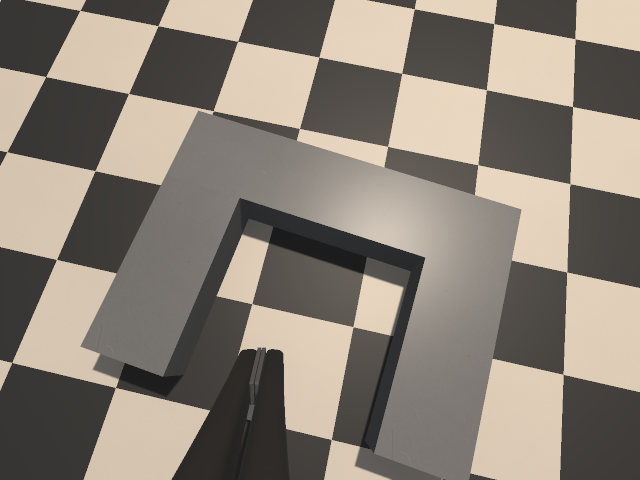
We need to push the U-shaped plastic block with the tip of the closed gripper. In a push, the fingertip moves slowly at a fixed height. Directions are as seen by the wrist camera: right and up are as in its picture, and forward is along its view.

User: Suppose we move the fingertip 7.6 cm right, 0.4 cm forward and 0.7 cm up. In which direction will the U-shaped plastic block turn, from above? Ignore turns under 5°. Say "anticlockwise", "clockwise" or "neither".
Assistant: anticlockwise

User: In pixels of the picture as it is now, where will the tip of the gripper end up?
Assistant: (483, 333)

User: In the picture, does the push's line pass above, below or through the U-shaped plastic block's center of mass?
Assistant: Below it

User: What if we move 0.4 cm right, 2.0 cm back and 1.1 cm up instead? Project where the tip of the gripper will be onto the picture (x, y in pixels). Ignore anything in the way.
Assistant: (265, 340)

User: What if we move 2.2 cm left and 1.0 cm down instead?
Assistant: (198, 388)
